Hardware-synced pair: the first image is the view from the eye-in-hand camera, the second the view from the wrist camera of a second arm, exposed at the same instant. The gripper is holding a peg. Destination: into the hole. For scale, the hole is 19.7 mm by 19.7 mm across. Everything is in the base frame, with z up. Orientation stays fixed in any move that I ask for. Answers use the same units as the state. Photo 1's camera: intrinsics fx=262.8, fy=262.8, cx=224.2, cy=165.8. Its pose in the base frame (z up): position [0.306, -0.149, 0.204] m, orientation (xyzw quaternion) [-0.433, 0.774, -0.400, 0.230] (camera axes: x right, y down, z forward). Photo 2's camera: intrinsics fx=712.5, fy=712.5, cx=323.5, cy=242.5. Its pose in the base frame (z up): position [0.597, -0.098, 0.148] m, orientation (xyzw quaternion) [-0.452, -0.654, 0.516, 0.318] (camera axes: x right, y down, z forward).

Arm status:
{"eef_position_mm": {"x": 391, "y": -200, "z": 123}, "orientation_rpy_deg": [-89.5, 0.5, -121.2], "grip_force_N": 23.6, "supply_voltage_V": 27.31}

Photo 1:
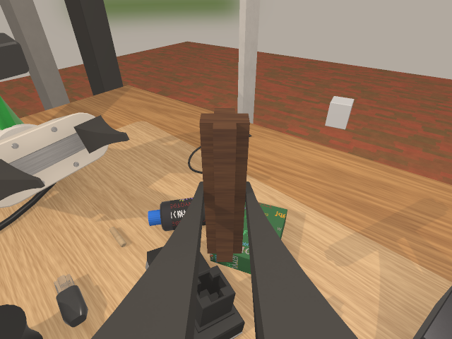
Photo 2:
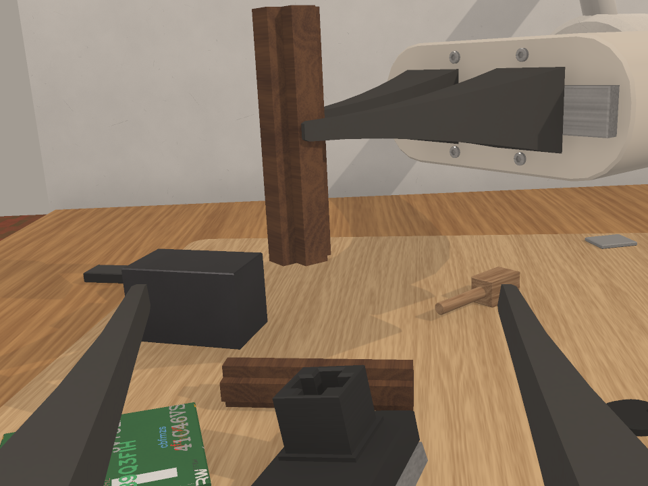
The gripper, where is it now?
{"x": 391, "y": -200, "z": 123}
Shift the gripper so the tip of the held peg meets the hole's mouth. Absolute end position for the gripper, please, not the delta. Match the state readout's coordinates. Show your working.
Now at {"x": 391, "y": -200, "z": 123}
Move by {"x": 6, "y": 7, "z": -41}
x: 391 + 6 = 397
y: -200 + 7 = -193
z: 123 - 41 = 82
Answer: {"x": 397, "y": -193, "z": 82}
